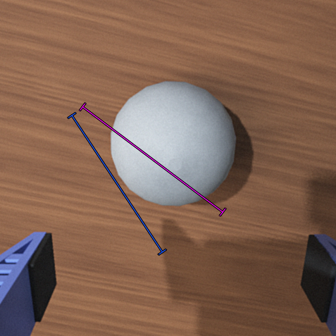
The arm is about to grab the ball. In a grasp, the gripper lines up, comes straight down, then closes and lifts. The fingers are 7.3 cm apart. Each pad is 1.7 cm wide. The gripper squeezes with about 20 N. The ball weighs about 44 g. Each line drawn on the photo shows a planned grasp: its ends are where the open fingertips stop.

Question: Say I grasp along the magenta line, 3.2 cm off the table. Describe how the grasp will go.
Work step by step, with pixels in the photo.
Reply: Open fingertips: (82, 106) and (222, 212)
Way in: clear.
The fingers overlap it by 2.0 cm from their tips.
Width at the pads: 4.9 cm
Once gripped, the pads press on it about 10° from head-on.
Weight: about 44 g
Center of mass: (173, 144), 0.9 cm horizontally from the middle of where it's gripped
The pads can hold that.
Answer: It's held firmly, and lifts cleanly.
